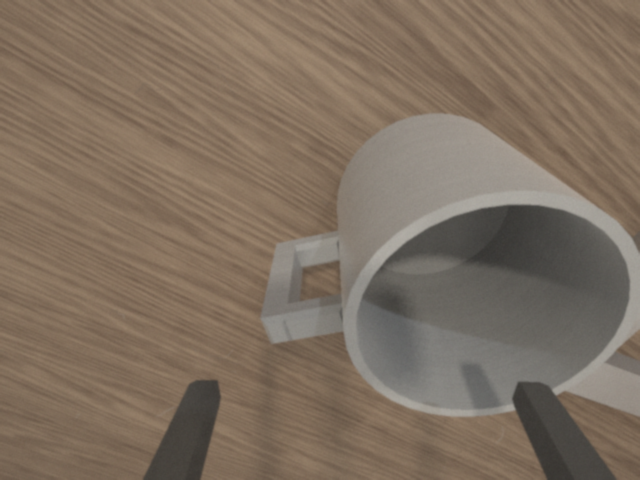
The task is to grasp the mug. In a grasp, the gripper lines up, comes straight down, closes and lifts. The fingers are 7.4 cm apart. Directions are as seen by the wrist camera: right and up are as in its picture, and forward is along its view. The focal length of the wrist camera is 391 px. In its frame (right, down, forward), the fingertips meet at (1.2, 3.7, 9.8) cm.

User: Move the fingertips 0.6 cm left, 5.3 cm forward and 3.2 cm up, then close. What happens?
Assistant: It's held firmly, and lifts cleanly.
